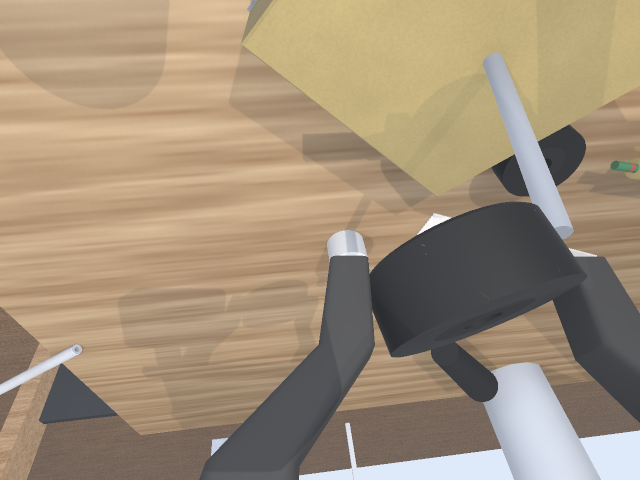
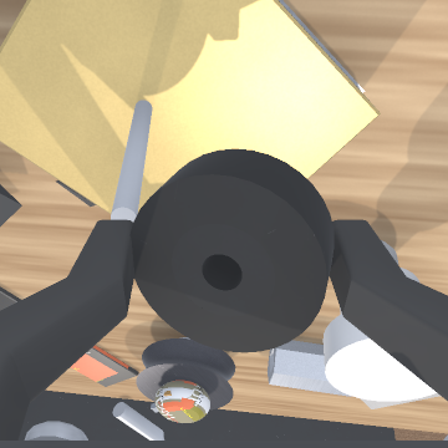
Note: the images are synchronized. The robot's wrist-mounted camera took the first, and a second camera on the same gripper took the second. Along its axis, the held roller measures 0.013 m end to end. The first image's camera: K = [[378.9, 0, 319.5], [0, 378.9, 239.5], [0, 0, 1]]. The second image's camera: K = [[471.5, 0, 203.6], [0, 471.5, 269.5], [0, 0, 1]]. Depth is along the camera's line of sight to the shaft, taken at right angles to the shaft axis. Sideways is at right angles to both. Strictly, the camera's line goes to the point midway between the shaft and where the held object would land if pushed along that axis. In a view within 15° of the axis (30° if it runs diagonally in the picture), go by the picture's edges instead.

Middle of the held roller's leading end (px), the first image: (447, 254)
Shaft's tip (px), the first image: (558, 233)
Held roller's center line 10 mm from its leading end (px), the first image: (473, 302)
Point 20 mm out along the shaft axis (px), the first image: (595, 330)
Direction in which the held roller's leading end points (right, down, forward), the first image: [-0.31, -0.84, 0.44]
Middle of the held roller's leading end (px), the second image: (242, 236)
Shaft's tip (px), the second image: (123, 218)
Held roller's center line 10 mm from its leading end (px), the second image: (227, 262)
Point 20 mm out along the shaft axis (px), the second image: (111, 284)
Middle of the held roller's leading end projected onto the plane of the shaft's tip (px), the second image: (239, 219)
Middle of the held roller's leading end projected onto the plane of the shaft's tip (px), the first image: (442, 228)
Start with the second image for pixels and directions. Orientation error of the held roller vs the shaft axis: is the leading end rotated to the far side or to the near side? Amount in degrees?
6 degrees to the far side
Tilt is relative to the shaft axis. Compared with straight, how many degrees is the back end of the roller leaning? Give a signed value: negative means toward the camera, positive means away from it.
-6°
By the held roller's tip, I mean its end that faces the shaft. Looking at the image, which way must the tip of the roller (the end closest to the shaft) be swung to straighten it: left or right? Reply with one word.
left
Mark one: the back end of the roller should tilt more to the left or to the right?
right
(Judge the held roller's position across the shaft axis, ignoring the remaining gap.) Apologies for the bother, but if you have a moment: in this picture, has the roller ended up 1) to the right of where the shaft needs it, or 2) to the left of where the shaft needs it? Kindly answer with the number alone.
1
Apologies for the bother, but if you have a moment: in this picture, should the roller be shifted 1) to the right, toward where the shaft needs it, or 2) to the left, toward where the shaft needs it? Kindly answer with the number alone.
2
